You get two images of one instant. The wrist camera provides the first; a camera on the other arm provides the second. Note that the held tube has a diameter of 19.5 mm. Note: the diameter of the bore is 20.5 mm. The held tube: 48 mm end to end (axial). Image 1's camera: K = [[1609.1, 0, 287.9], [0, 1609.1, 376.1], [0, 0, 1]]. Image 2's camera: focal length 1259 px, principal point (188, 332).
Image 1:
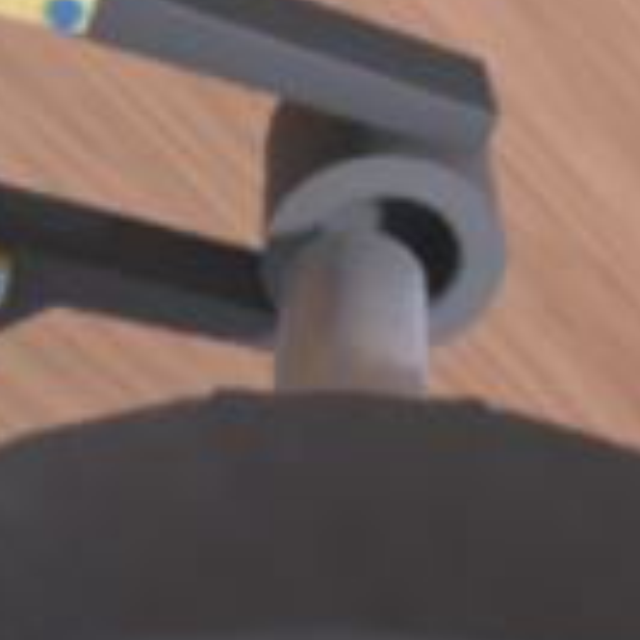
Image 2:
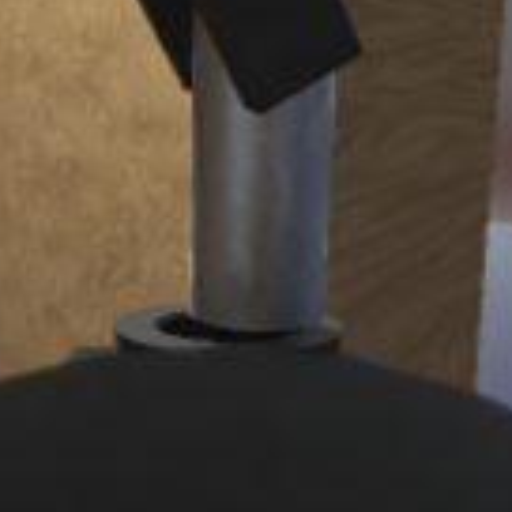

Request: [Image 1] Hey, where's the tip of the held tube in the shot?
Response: (353, 288)

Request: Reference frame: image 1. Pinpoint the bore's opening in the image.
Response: (384, 261)

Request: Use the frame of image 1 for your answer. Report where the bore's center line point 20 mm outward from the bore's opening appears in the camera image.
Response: (390, 352)

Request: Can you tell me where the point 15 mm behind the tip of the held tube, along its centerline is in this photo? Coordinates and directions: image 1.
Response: (350, 356)

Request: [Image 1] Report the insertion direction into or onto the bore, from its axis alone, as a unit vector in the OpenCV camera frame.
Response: [0.00, -0.63, 0.77]

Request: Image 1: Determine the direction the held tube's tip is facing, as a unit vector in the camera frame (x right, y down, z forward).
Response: [0.05, -0.63, 0.78]

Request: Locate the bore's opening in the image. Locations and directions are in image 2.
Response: (227, 324)

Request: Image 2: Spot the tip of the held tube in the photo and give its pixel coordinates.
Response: (255, 312)

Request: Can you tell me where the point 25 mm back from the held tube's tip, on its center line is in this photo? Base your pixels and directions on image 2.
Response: (261, 137)

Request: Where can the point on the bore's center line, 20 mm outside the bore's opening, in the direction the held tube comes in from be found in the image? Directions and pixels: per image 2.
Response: (230, 188)

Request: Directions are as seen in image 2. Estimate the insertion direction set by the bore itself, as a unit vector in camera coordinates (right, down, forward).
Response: [-0.01, 0.97, 0.23]

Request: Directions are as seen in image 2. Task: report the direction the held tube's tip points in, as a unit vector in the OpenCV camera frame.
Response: [-0.02, 0.96, 0.28]

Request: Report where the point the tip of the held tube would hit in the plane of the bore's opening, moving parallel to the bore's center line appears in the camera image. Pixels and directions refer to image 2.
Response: (255, 329)

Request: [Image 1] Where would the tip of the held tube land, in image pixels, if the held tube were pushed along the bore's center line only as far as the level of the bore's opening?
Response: (352, 277)

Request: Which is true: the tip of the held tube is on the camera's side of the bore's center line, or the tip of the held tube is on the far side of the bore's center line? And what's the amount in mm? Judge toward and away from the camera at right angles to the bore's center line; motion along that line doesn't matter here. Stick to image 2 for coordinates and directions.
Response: Camera's side, 3.0 mm

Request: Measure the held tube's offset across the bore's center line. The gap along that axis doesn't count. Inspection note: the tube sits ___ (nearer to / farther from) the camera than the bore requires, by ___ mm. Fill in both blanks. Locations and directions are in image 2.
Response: Nearer to, 3.0 mm

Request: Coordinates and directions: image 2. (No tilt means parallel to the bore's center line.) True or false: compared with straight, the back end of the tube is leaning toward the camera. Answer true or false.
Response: true

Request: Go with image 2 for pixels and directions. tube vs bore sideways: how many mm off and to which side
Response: 4.0 mm, right

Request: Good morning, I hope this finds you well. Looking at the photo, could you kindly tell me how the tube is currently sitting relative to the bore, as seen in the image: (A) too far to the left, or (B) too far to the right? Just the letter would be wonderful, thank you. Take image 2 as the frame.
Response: B

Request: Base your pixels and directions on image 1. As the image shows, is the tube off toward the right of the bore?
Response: No

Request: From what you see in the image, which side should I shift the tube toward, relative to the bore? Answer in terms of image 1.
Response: The right
